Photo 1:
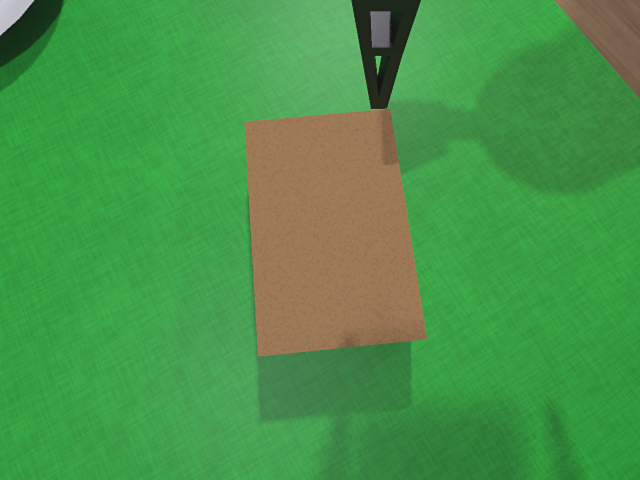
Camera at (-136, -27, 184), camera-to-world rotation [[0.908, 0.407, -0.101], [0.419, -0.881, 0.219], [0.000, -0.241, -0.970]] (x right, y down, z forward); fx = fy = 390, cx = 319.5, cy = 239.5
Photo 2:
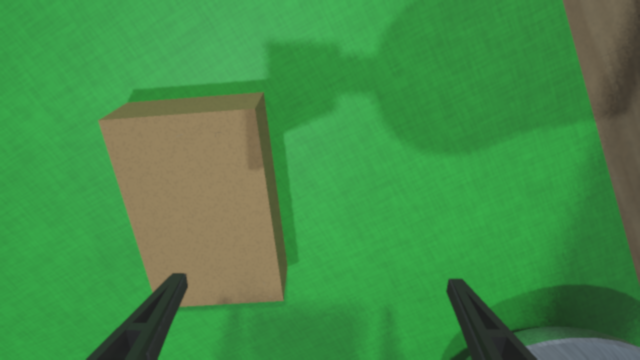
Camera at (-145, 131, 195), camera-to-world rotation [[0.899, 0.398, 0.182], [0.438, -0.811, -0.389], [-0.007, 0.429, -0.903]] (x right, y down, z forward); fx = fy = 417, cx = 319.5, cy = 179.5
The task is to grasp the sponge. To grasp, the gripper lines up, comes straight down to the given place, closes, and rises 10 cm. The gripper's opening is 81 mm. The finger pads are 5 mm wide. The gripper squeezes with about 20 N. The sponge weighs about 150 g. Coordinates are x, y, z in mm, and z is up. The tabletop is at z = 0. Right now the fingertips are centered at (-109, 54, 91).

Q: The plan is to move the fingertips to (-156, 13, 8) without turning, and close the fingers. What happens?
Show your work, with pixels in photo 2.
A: Open fingertips: (121, 200) and (281, 203)
Their height above the table: 8 mm
Way in: clear.
The fingers overlap it by 20 mm from their tips.
Width at the pads: 65 mm
Once gripped, the pads press on it about 5° from head-on.
Weight: about 150 g
Center of mass: (208, 205), 2 mm horizontally from the middle of where it's gripped
The pads can hold that.
Answer: It's held firmly, and lifts cleanly.

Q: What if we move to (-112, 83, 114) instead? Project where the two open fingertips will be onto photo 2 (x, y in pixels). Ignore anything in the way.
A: (185, 250) and (534, 257)

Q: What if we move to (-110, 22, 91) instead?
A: (156, 347) and (393, 351)
